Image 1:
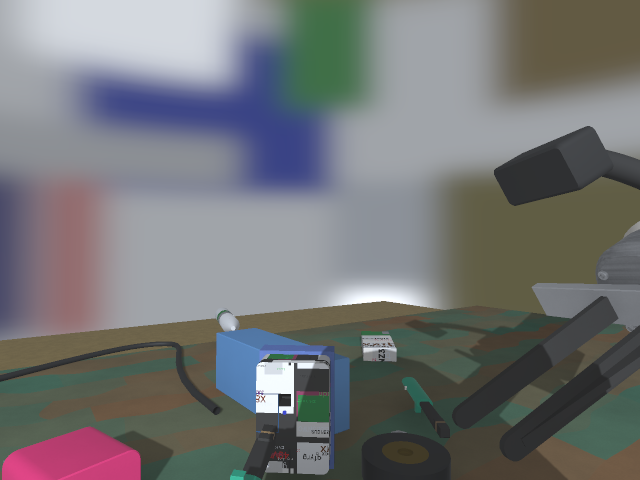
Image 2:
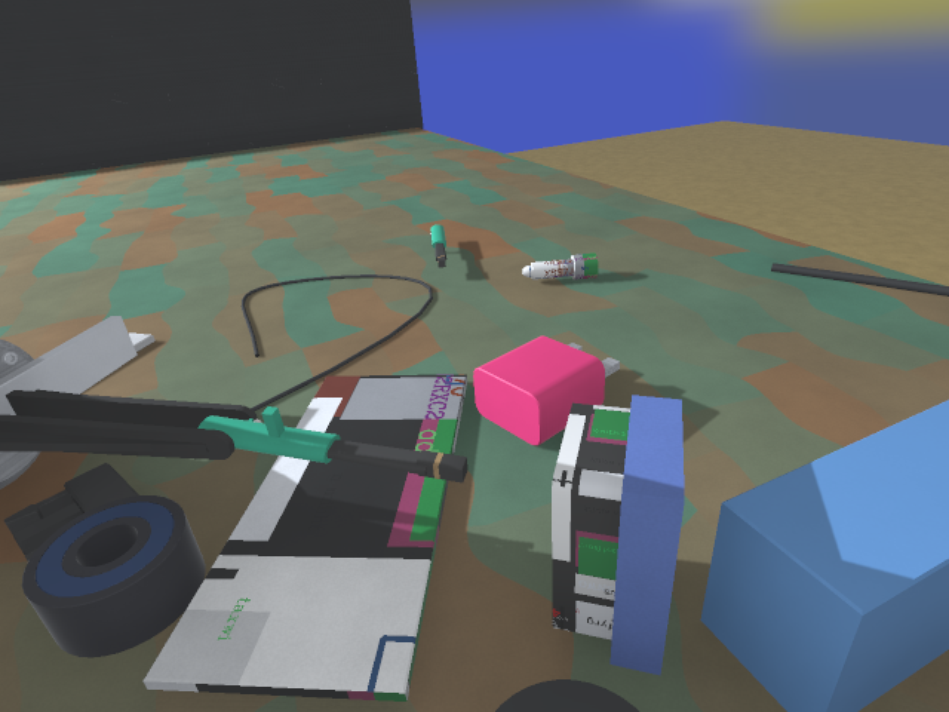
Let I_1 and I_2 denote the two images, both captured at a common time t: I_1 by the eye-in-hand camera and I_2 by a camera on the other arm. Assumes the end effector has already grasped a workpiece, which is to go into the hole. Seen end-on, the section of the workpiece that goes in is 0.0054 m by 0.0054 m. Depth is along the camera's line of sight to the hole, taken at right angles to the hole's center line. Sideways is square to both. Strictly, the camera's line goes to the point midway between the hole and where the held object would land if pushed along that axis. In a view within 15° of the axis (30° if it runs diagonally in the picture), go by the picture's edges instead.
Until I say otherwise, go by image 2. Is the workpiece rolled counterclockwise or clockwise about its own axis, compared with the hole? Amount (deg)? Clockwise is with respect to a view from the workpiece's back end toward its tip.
Clockwise, 6°
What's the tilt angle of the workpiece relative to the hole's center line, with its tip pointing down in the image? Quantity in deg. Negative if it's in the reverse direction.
+1
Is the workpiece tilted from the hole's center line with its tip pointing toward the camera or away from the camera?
Away
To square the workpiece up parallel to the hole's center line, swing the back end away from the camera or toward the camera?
Away
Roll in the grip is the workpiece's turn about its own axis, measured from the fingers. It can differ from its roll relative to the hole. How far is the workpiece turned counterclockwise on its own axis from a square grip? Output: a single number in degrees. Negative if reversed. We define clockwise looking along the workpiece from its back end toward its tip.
-6
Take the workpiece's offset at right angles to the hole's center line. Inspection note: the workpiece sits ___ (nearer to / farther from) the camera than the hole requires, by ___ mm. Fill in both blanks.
Farther from, 2.5 mm
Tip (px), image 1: [270, 431]
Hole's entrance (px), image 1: [284, 400]
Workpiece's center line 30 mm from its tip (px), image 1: [256, 465]
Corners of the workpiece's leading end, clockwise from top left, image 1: [264, 423], [277, 425], [275, 438], [263, 437]
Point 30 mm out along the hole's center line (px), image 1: [273, 426]
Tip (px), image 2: [465, 469]
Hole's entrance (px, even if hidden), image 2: [565, 481]
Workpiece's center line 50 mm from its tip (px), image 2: [311, 445]
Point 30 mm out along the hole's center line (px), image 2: [461, 467]
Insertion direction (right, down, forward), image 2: [0.96, 0.08, -0.28]
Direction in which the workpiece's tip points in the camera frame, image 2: [0.97, 0.11, -0.24]
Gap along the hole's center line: 2.95 cm
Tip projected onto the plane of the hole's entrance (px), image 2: [566, 484]
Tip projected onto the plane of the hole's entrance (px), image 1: [281, 404]
